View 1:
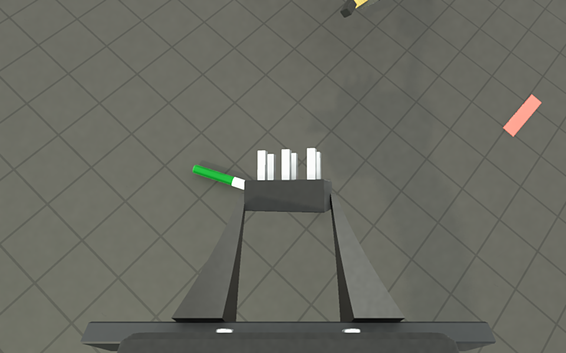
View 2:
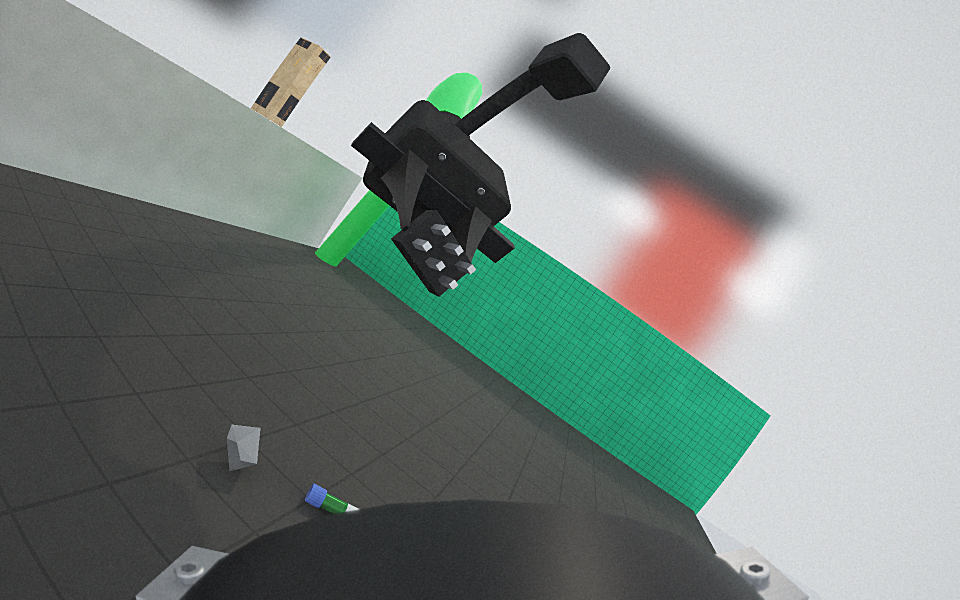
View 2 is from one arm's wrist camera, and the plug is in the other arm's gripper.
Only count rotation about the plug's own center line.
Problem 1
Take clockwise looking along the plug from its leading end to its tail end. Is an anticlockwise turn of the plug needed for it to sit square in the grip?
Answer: yes

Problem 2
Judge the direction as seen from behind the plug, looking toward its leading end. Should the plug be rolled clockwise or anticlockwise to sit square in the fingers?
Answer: clockwise

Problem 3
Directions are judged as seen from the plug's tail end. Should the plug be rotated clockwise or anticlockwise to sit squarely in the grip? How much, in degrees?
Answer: clockwise, 17 degrees

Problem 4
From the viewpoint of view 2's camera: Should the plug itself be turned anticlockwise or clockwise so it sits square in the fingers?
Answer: anticlockwise
